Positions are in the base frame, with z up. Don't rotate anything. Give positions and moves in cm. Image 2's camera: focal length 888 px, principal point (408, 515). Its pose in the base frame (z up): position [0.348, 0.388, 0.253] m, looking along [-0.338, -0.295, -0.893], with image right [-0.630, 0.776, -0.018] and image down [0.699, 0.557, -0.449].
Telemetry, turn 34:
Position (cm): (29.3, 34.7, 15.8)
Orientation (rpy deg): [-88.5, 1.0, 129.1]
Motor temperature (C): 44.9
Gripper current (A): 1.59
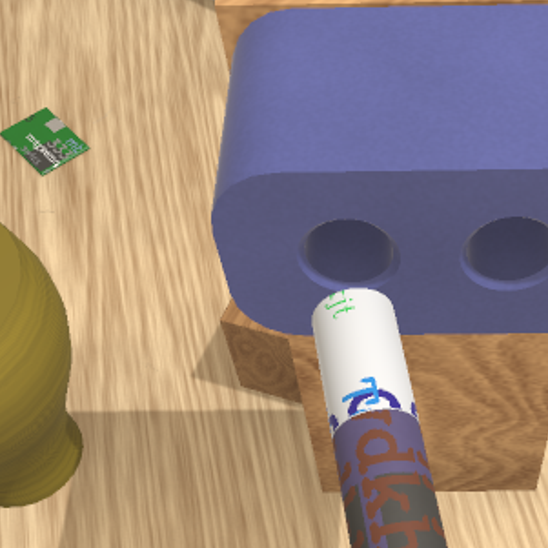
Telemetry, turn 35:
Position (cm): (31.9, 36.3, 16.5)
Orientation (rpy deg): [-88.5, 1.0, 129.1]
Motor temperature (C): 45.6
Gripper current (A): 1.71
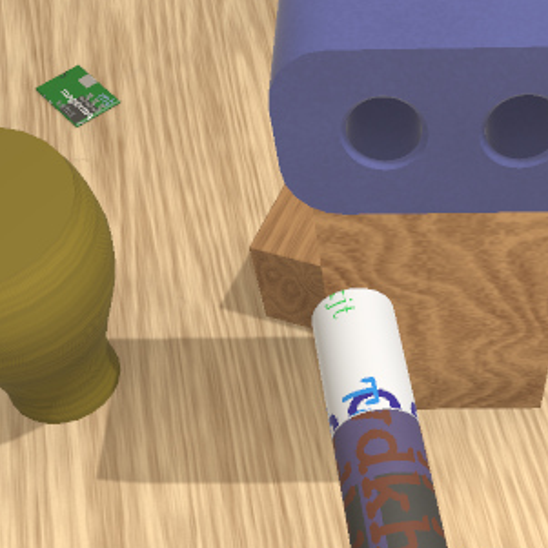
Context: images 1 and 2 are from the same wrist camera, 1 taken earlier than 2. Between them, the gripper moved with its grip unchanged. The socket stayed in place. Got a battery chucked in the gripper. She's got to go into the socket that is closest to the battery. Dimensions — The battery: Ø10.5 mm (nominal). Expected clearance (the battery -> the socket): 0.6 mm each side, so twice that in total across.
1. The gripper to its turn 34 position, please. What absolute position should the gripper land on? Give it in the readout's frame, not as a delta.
(29.3, 34.7, 15.8)

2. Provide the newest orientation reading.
[-88.5, 1.0, 129.1]
